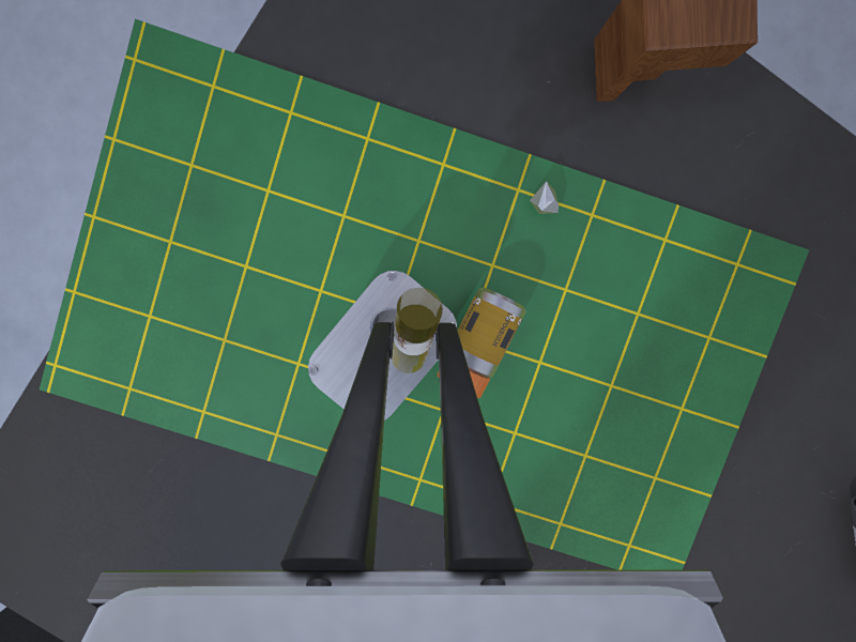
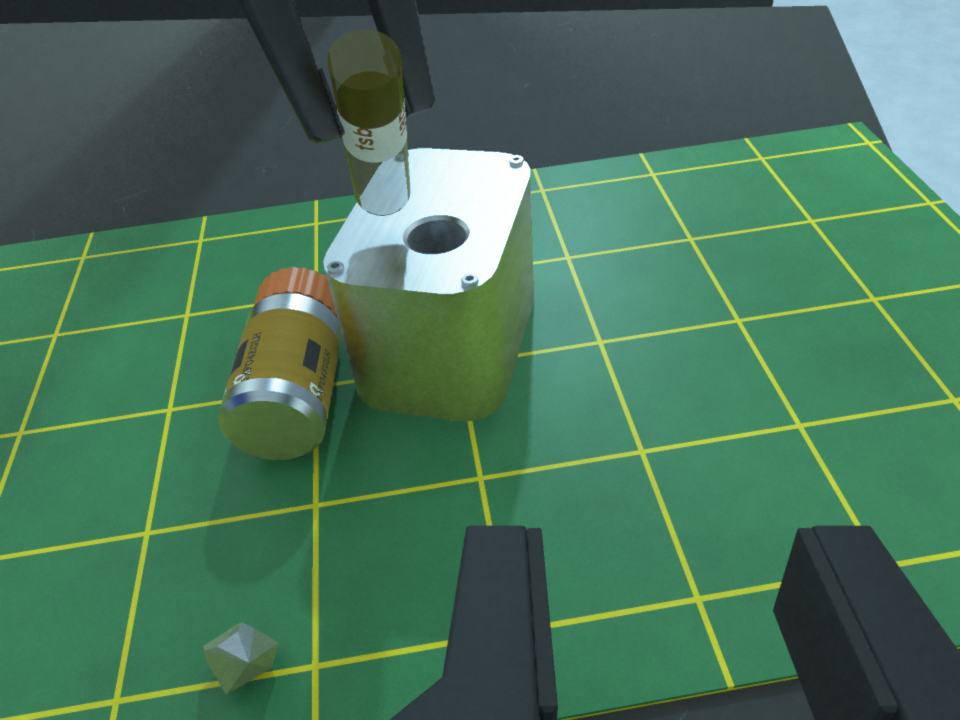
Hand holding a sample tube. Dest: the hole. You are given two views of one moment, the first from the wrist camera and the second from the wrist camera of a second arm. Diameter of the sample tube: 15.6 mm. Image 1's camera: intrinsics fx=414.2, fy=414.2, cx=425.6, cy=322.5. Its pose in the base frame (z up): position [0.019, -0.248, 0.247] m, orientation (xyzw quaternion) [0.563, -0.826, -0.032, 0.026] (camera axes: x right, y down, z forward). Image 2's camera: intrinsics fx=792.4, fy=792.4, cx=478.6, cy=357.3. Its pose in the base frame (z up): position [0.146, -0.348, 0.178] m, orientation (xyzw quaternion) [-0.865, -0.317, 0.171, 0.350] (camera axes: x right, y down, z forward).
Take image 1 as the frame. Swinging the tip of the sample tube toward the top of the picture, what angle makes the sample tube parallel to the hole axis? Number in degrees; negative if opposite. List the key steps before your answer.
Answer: Tip at [408, 357]
50 mm back along its center line: [418, 313]
If it were straight, that would be at [402, 381]
The difference has a component of 65.5 px toward the top of the picture
At about 2.89 px/mm, that's 65.5 / 2.89 = 22.7 mm
Its tail end leans asin(22.7 / 50) = 27° that way, so its tip points toward the bottom of the picture
Answer: 27

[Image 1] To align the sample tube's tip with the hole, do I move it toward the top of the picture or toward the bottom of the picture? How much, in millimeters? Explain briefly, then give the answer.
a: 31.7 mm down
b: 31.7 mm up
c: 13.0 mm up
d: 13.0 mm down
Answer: Tip at [408, 357], hole at [389, 327]
Gap along the axis ≈ 9.7 mm
Pushed straight in, it lands at [409, 354]
Its miss has a component of 26.9 px toward the bottom of the picture
Scale that way ≈ 2.07 px/mm
Offset = 26.9 / 2.07 = 13.0 mm
Answer: c

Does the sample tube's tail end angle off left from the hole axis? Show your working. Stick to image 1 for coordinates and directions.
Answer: Tip at [408, 357]
50 mm back along its center line: [418, 313]
If it were straight, that would be at [402, 381]
The difference has a component of 15.2 px right
At about 2.92 px/mm, that's 15.2 / 2.92 = 5.2 mm
Its tail end leans asin(5.2 / 50) = 6° that way, so its tip points left
Answer: No

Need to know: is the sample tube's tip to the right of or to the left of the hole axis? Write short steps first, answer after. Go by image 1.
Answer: Tip at [408, 357], hole at [389, 327]
Gap along the axis ≈ 9.7 mm
Pushed straight in, it lands at [409, 354]
Its miss has a component of 19.4 px right
Scale that way ≈ 2.08 px/mm
Offset = 19.4 / 2.08 = 9.3 mm
Answer: Right
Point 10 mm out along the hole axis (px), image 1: [387, 329]
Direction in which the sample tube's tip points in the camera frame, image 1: [-0.11, 0.38, 0.92]
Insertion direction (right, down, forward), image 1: [-0.01, -0.08, 1.00]
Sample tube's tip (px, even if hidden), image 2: [382, 192]
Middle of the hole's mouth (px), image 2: [436, 234]
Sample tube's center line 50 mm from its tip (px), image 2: [366, 73]
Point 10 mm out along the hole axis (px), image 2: [432, 203]
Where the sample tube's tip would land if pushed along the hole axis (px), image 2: [388, 221]

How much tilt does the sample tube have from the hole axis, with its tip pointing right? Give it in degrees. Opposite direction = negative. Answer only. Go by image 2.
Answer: -2

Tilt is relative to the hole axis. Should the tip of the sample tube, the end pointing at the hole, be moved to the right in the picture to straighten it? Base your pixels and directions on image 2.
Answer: Yes
